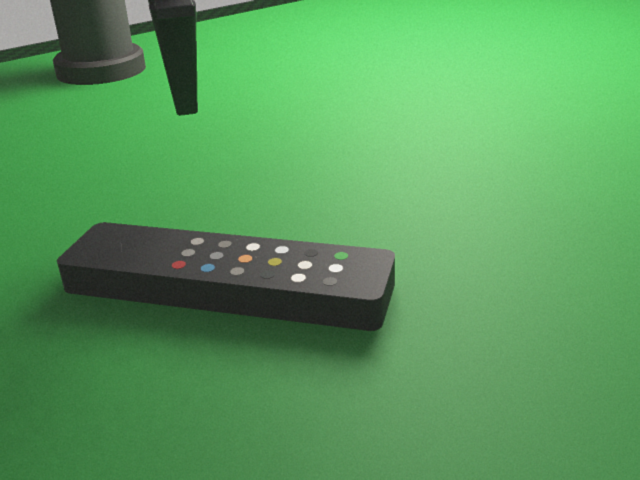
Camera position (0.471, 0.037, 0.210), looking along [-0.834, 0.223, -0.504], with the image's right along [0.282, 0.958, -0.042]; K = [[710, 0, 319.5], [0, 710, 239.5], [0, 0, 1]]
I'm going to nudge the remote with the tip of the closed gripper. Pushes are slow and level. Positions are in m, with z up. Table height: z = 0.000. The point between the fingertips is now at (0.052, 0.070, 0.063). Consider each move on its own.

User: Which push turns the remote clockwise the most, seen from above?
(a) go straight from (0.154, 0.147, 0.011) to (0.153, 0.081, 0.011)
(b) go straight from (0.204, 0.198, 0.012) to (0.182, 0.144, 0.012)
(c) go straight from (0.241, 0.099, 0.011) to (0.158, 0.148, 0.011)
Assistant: (a)

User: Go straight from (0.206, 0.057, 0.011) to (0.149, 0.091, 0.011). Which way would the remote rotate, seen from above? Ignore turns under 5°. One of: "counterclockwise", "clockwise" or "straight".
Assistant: counterclockwise

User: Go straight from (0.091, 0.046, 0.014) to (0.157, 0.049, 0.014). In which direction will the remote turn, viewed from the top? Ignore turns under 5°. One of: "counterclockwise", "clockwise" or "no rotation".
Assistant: counterclockwise

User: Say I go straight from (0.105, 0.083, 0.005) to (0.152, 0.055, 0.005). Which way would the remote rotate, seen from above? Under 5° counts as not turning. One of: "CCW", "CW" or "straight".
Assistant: CCW

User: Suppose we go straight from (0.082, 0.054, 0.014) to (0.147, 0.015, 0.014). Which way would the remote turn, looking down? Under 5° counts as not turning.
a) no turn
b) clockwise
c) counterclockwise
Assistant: c

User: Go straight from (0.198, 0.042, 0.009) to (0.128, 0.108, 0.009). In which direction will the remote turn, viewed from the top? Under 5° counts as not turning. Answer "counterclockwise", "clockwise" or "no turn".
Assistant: counterclockwise
